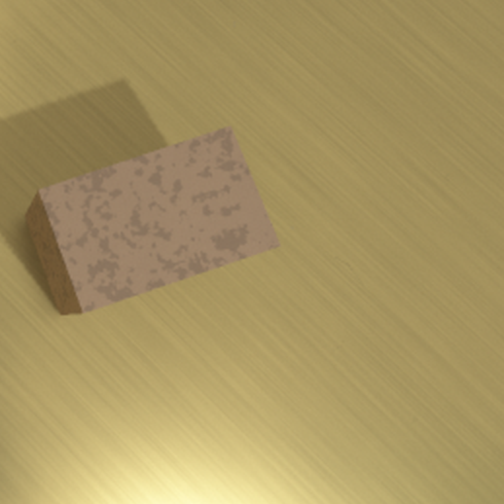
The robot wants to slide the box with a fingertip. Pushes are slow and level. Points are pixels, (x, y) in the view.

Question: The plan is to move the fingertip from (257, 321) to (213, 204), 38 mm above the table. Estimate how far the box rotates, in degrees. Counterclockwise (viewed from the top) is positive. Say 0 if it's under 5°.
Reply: 27
